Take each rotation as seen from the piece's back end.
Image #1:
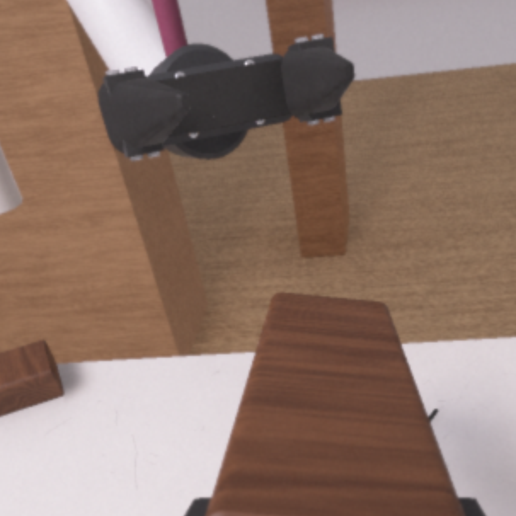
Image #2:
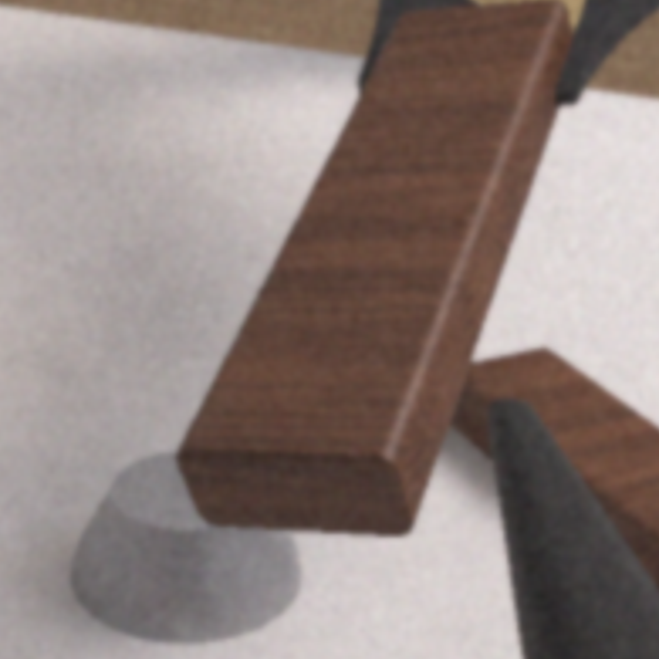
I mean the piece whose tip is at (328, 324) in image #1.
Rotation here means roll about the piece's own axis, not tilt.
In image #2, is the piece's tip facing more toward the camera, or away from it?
Toward
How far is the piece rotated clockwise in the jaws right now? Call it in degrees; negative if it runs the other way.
6
